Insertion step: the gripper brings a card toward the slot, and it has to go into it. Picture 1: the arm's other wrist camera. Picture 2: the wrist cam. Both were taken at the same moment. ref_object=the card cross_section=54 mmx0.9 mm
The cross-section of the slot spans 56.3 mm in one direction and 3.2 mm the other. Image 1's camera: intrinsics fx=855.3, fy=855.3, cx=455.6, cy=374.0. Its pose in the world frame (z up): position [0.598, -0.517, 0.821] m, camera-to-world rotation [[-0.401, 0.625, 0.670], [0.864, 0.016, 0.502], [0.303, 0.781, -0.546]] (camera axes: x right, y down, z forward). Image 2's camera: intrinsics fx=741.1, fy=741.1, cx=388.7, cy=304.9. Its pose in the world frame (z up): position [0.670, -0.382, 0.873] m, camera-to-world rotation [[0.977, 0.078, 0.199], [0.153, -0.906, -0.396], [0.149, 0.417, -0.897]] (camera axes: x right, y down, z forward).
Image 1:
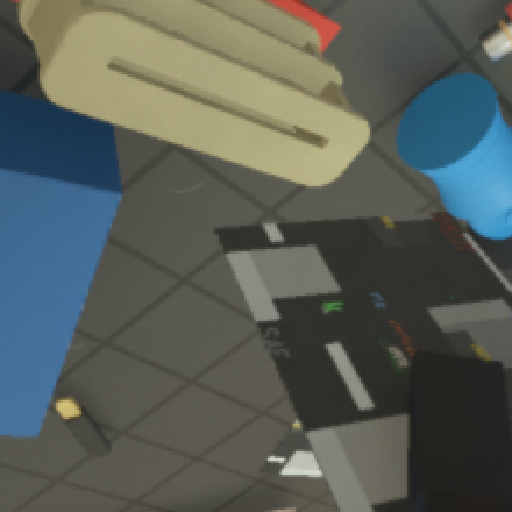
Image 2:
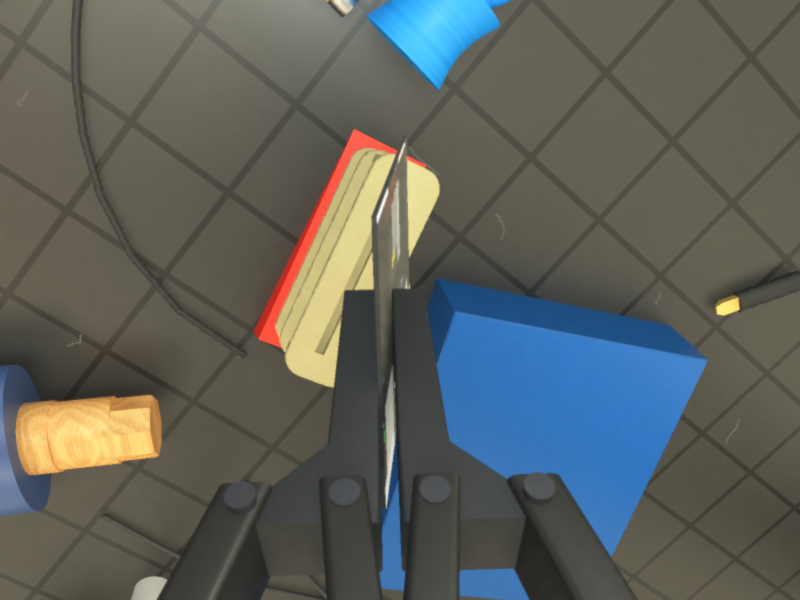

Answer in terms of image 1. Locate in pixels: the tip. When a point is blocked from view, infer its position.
(338, 220)
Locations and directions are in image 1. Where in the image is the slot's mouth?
(231, 107)
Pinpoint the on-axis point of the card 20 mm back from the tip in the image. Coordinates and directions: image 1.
(369, 268)
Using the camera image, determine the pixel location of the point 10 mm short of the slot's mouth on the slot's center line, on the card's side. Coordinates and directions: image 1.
(246, 140)
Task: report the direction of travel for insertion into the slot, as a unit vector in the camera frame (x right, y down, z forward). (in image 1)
[-0.43, -0.81, 0.41]
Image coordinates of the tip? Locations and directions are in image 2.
(406, 234)
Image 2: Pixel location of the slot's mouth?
(356, 273)
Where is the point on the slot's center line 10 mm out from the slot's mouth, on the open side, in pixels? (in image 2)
(362, 281)
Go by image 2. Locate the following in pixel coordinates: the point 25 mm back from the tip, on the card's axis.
(401, 262)
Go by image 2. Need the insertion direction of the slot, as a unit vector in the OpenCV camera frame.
[-0.23, -0.25, 0.94]
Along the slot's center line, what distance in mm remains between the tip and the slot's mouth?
27.0 mm
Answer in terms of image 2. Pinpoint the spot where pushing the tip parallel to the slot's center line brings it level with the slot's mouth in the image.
(384, 220)
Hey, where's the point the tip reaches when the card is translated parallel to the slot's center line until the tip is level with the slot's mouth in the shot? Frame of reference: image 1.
(295, 135)
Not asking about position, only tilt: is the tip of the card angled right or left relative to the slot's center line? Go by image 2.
right
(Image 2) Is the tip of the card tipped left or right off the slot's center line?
right
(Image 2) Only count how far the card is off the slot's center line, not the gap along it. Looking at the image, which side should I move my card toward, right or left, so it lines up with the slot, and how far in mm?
Left, 9.0 mm
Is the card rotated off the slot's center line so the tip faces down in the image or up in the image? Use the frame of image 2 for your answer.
up
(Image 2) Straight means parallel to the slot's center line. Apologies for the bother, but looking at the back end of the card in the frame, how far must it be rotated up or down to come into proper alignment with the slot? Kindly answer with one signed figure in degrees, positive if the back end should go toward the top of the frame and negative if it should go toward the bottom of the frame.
+6°
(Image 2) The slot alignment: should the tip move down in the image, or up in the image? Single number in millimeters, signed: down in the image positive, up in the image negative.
16.5
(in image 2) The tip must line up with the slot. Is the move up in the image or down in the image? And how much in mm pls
16.5 mm down
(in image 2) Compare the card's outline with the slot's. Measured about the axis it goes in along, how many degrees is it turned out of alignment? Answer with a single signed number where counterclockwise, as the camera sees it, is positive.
+28 degrees
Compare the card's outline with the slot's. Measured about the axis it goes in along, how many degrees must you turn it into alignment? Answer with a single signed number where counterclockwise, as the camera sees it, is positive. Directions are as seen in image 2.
-28 degrees
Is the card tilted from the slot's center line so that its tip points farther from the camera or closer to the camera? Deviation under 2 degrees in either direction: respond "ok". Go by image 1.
farther
